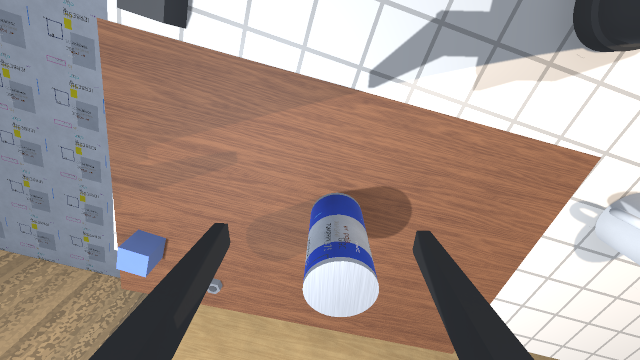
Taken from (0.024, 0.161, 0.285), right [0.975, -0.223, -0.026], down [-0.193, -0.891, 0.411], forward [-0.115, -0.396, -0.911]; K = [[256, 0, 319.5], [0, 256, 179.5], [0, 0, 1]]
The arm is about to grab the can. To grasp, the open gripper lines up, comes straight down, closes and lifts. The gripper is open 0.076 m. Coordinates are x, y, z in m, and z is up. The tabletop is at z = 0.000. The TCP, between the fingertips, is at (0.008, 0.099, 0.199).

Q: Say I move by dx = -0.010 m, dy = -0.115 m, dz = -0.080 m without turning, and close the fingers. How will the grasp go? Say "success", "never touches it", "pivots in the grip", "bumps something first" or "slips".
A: success

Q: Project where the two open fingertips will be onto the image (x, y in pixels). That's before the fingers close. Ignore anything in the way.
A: (298, 286) and (384, 289)

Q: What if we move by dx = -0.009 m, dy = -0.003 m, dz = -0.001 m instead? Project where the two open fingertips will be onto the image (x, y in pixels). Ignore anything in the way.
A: (213, 239) and (393, 246)

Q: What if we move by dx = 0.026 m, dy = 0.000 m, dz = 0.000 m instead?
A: (290, 221) and (482, 228)

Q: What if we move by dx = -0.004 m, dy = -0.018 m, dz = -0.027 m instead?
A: (251, 231) and (393, 237)

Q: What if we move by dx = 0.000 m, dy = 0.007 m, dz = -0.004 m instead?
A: (225, 213) and (410, 220)

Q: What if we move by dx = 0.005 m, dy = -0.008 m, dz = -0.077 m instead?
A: (278, 174) and (388, 178)

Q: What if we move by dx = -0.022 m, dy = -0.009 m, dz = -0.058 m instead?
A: (234, 195) and (352, 199)

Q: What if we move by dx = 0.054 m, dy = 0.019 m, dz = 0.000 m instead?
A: (350, 164) and (565, 171)
